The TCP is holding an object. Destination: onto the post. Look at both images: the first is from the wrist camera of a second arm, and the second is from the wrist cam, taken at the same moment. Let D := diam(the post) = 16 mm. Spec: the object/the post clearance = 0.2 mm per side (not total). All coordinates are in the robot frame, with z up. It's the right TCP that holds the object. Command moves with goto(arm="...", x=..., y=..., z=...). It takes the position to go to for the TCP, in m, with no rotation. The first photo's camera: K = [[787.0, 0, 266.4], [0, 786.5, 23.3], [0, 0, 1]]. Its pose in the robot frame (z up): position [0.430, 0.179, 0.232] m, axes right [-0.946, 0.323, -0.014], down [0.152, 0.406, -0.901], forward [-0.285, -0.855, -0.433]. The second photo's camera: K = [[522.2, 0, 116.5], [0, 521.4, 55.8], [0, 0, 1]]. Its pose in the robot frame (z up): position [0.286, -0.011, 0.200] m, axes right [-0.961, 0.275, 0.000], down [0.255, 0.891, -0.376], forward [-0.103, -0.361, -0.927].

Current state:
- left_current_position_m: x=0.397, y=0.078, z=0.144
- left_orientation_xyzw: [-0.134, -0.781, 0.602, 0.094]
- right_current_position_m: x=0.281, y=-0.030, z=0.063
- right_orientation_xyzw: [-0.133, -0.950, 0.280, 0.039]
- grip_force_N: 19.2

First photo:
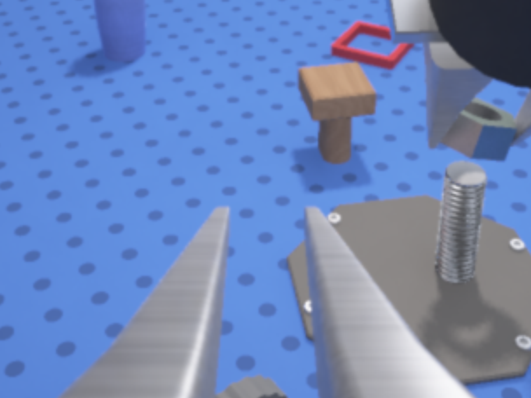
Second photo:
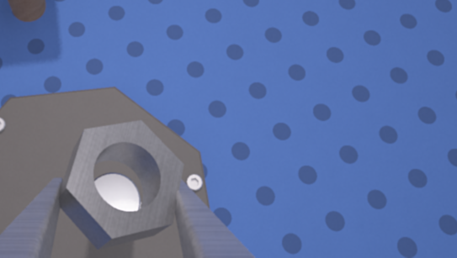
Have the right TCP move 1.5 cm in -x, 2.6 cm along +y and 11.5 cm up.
goto(arm="right", x=0.266, y=-0.004, z=0.178)
